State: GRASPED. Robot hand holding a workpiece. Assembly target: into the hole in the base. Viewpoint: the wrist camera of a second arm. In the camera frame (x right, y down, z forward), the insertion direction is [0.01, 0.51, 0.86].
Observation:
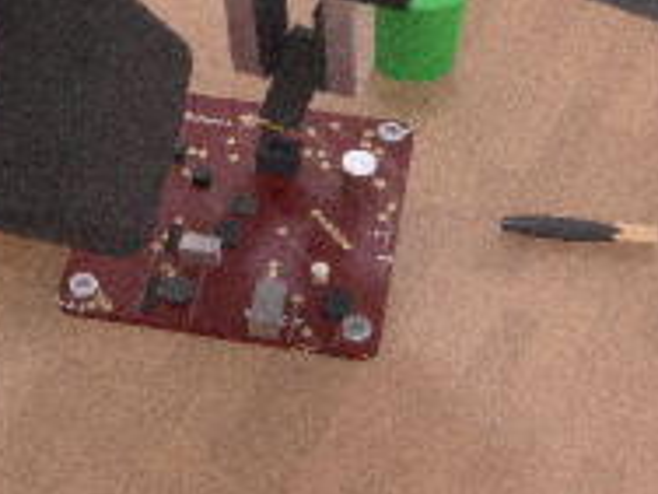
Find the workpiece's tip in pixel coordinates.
(271, 138)

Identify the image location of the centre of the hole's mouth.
(278, 146)

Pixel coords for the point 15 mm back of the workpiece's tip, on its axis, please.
(295, 80)

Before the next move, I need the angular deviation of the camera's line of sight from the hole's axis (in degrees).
45

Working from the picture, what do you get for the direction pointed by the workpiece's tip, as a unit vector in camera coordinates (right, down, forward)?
[-0.31, 0.63, 0.72]

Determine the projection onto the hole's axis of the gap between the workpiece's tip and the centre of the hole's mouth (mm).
2.1

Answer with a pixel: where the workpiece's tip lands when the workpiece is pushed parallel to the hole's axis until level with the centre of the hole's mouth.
(271, 145)

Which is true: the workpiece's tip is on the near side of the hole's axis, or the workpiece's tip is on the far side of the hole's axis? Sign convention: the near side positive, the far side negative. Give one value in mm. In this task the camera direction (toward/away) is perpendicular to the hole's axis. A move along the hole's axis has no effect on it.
-0.4

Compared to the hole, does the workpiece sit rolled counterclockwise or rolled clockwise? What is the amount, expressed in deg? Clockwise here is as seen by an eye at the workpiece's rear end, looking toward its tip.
Unclear from this view: somewhere between 12° clockwise and 34° counterclockwise. I'd look again from closer, or from another side.

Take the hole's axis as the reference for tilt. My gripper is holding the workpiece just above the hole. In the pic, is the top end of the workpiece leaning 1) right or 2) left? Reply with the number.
1

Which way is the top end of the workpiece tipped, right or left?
It's tipped right.

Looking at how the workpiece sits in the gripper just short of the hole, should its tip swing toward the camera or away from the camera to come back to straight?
Its tip should swing 11° away from the camera.
